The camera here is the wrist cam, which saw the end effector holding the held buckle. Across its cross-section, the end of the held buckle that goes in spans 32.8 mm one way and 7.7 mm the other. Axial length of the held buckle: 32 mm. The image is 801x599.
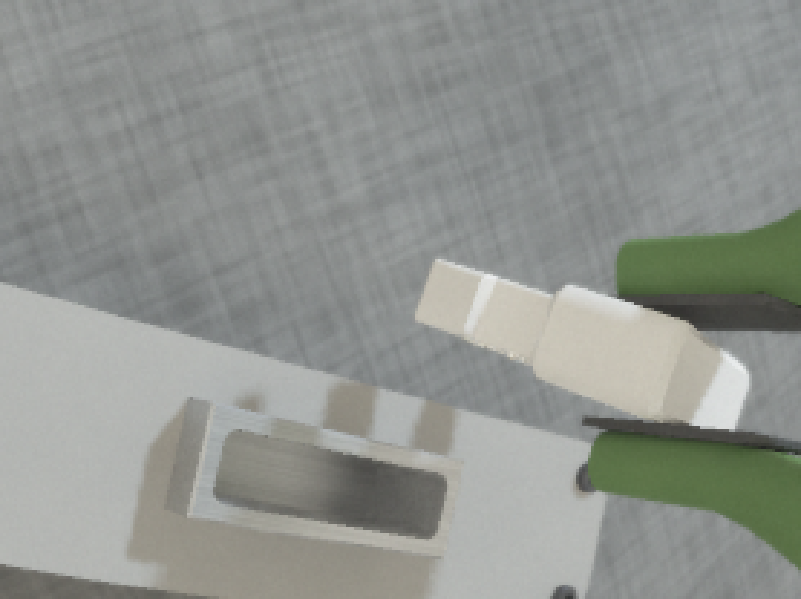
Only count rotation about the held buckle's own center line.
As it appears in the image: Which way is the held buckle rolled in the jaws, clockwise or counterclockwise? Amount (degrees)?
clockwise, 2°
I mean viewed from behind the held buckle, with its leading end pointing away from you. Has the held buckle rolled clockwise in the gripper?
yes
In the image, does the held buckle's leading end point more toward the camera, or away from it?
away
